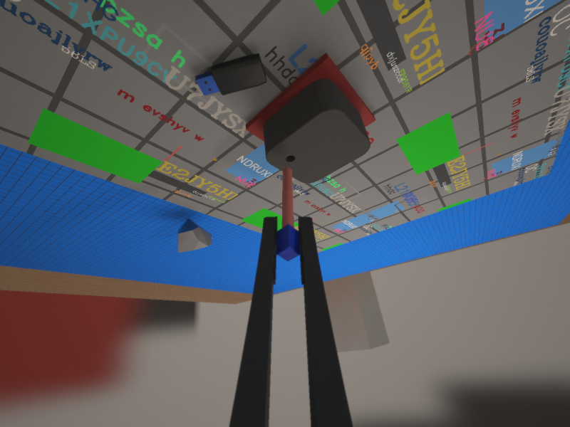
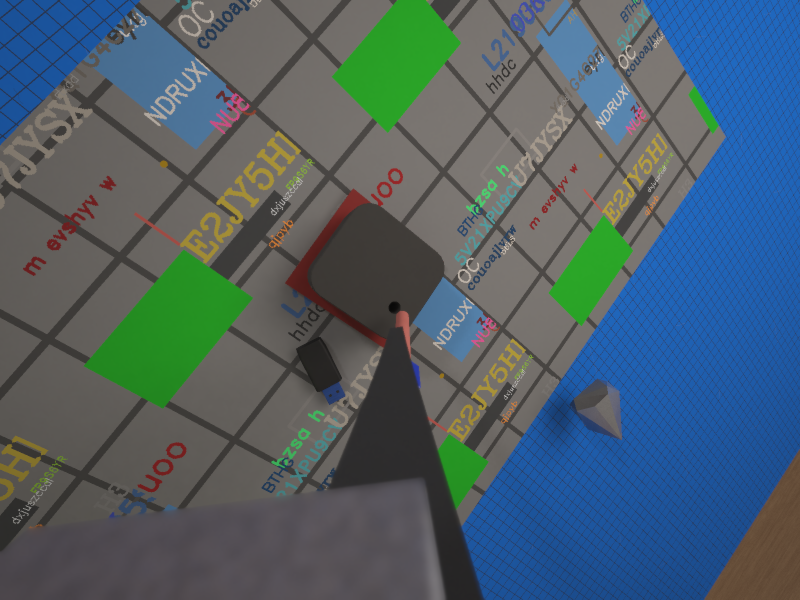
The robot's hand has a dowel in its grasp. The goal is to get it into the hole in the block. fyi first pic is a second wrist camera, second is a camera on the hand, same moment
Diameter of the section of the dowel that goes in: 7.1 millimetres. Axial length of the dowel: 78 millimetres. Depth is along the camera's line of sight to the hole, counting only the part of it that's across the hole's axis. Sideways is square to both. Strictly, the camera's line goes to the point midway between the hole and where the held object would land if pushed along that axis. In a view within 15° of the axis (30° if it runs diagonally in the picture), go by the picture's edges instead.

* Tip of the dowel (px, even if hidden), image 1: (287, 171)
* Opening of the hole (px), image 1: (290, 158)
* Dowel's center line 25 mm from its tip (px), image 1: (287, 191)
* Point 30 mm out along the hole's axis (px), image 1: (295, 191)
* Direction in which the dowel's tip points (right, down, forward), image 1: [0.00, -0.68, 0.73]
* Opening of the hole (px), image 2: (394, 307)
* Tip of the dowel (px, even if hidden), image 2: (402, 316)
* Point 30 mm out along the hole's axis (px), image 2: (411, 315)
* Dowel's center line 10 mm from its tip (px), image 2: (402, 322)
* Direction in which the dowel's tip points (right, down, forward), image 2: [0.01, -0.28, 0.96]
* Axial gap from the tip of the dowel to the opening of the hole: 11.3 mm
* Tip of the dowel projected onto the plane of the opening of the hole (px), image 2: (396, 313)
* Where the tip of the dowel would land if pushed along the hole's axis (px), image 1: (285, 159)
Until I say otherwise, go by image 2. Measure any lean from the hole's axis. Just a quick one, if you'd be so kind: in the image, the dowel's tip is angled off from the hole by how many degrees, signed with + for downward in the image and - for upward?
-17°
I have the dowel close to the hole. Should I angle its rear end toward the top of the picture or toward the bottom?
Top
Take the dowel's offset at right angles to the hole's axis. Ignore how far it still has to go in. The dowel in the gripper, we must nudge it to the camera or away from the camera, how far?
To the camera, 2.6 mm.
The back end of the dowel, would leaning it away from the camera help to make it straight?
Yes
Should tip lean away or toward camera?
toward
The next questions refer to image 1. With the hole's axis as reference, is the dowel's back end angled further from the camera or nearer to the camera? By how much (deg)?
20° nearer
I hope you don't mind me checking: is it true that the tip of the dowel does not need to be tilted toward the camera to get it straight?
No
